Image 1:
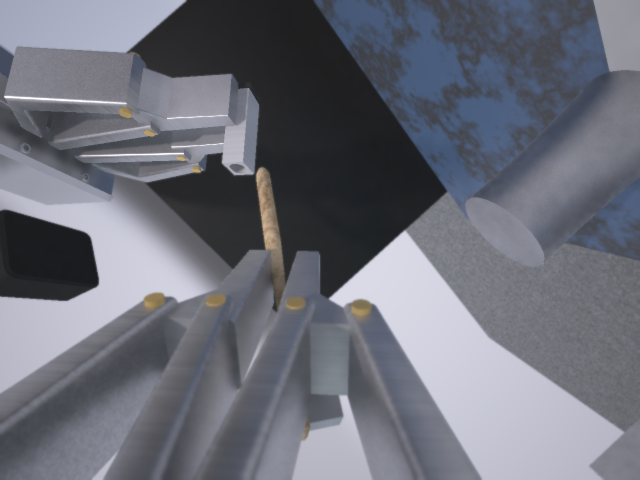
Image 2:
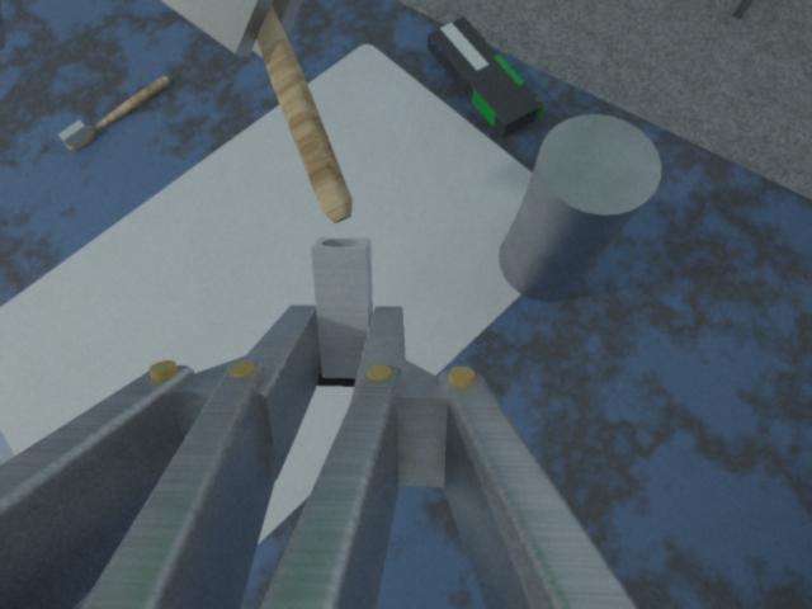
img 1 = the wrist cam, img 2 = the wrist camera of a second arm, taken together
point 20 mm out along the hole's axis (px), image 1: (235, 211)
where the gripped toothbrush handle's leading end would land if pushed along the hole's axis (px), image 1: (262, 165)
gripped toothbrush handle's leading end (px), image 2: (342, 219)
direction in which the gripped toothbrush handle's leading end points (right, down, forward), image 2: [0.36, 0.93, 0.06]
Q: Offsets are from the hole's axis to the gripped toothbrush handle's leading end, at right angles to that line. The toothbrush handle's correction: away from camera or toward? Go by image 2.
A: Toward the camera.
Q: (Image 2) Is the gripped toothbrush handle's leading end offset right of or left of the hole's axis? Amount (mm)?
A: right, 0.5 mm
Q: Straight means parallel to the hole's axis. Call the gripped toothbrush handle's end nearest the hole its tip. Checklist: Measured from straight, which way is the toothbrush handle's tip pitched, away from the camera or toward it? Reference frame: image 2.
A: The tip is pitched 22° toward the camera.
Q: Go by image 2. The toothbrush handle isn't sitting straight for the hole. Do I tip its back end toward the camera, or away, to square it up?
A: Toward
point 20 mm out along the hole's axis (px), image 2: (336, 157)
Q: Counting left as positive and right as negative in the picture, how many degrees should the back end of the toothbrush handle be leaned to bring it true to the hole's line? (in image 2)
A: -18°
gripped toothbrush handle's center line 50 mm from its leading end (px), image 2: (272, 39)
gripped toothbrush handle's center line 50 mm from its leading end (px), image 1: (276, 265)
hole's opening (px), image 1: (238, 168)
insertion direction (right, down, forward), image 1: [0.03, -0.97, 0.23]
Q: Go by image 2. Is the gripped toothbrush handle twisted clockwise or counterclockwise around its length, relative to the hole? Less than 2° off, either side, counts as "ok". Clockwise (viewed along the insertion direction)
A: clockwise
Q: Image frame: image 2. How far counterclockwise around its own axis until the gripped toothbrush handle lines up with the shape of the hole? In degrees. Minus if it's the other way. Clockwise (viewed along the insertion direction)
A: 18
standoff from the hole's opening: 3.1 mm
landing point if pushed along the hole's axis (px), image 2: (343, 230)
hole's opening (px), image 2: (341, 242)
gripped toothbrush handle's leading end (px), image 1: (262, 172)
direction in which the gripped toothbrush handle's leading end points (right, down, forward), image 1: [-0.20, -0.77, 0.61]
